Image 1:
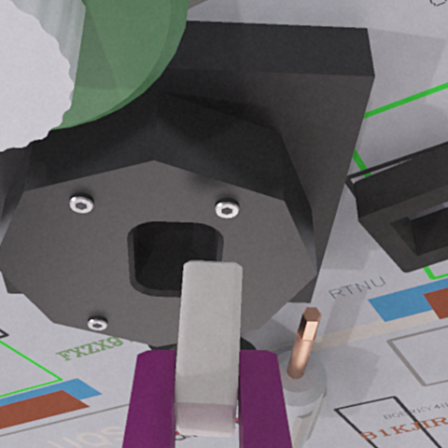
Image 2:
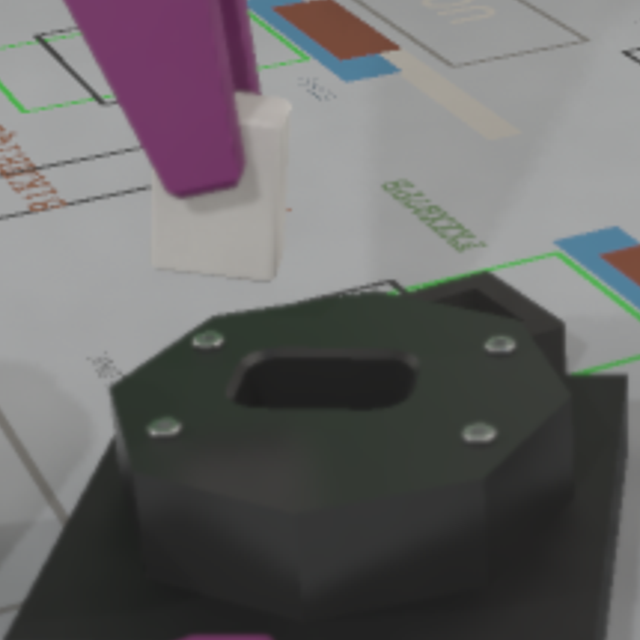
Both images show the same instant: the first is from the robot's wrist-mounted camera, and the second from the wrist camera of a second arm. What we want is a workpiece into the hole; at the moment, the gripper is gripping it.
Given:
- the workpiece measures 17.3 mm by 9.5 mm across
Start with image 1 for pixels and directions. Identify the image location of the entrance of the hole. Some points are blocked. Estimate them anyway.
(175, 262)
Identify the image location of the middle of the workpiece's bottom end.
(213, 282)
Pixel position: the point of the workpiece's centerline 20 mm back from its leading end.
(206, 396)
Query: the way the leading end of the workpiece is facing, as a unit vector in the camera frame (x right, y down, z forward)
[0.06, -0.88, 0.46]
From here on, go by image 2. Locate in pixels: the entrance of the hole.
(324, 377)
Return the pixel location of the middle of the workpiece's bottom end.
(217, 261)
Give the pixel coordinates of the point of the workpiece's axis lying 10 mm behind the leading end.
(219, 198)
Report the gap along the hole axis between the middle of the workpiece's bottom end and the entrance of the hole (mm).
14 mm
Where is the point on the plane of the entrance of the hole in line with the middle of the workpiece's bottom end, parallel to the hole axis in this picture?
(227, 353)
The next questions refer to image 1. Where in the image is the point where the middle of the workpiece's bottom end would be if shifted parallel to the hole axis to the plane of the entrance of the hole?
(213, 215)
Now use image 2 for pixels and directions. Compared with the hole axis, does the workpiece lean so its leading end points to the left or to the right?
Left
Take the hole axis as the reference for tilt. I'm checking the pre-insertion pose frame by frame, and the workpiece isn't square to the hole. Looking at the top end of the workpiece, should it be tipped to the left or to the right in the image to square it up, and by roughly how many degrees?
To the left, about 7°
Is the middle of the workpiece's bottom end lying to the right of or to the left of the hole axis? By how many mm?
Left, 13 mm
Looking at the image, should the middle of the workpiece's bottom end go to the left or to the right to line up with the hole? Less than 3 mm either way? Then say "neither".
Right
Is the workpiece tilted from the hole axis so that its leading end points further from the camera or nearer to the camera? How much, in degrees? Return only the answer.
Further, 4 deg
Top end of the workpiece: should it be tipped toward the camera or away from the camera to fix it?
away
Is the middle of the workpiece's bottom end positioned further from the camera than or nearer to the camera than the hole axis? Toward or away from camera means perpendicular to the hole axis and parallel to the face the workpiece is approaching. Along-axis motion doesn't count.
Further
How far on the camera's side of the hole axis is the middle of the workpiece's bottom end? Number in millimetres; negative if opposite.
-10
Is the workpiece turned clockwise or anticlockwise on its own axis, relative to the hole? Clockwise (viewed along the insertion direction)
Anticlockwise
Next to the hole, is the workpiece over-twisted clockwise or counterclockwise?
counterclockwise
